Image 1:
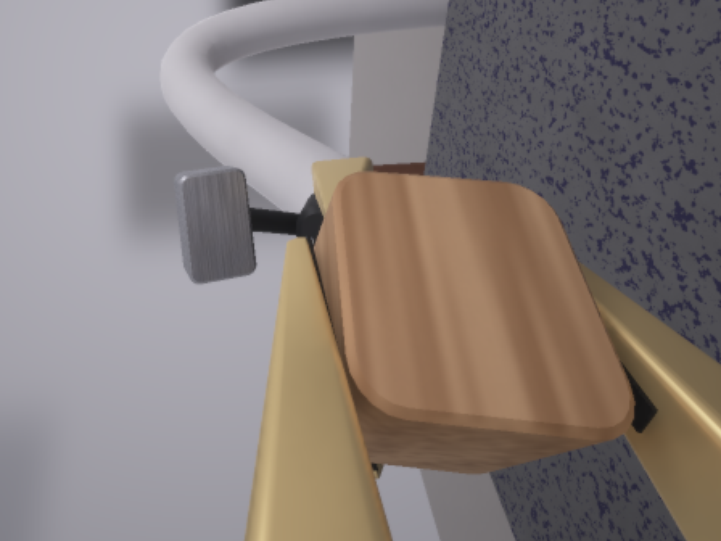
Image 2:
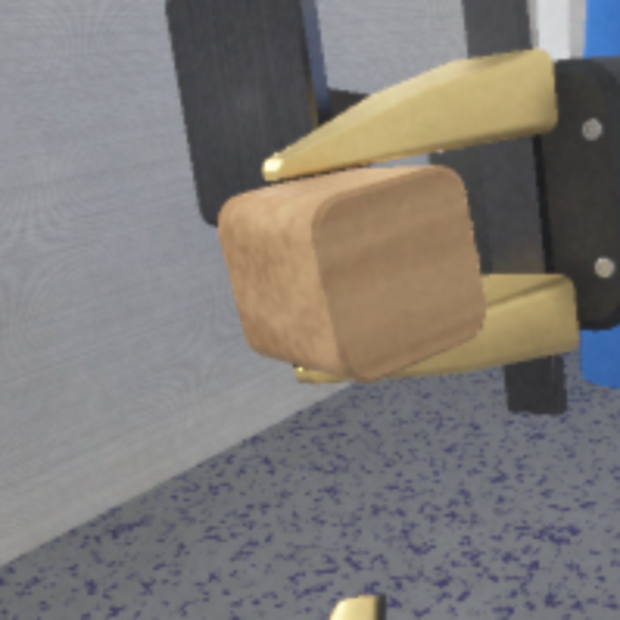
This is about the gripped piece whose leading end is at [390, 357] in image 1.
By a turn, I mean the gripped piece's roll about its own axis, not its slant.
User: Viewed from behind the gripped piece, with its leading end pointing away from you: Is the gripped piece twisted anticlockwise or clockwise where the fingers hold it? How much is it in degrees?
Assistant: clockwise, 5.3°
